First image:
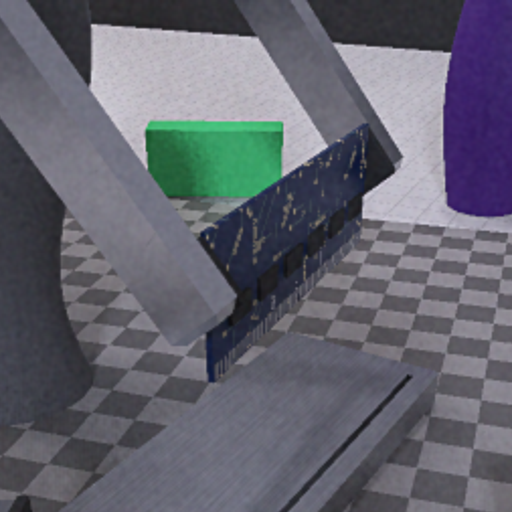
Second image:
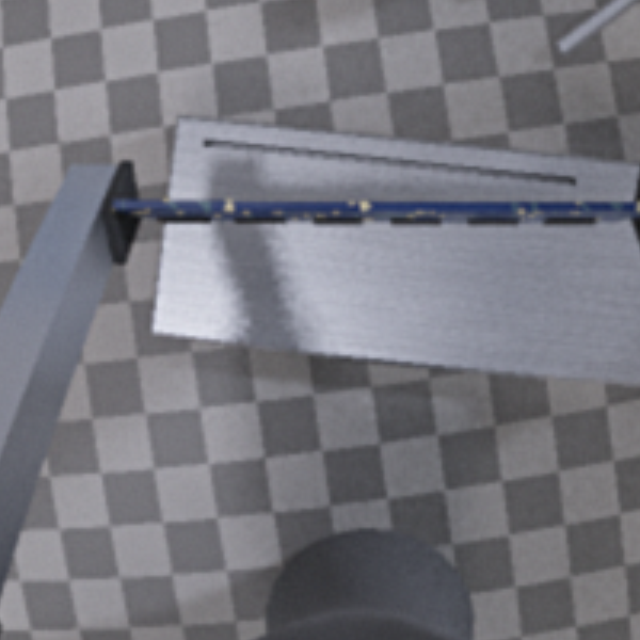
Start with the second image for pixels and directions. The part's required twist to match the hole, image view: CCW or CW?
CW
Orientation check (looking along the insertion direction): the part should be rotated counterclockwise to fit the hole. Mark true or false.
False
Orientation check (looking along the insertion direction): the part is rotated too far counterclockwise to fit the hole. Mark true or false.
True
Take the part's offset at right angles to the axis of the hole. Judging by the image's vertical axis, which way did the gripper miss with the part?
Down
